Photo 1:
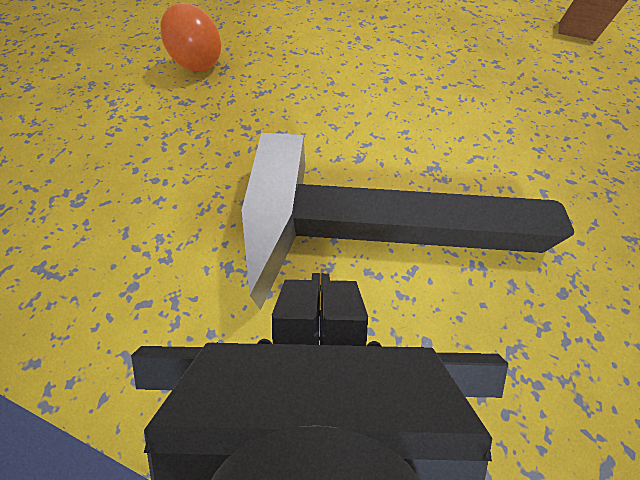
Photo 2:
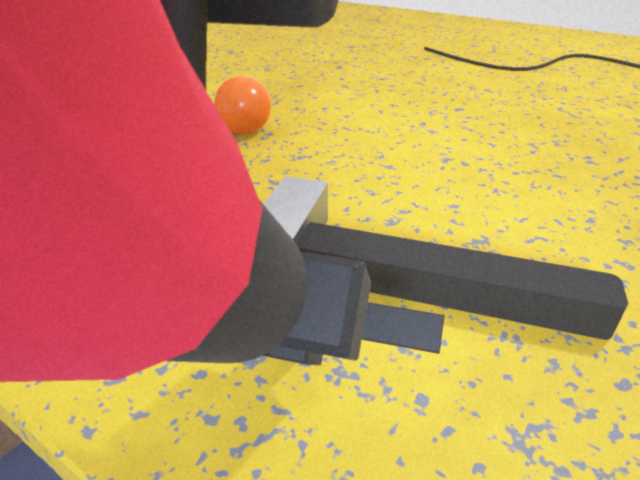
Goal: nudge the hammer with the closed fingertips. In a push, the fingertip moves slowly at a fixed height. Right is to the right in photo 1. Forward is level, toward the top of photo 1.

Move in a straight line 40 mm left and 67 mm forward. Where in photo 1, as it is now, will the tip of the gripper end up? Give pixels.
(260, 195)

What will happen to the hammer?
It slides, and turns clockwise by about 25° (seen from above).
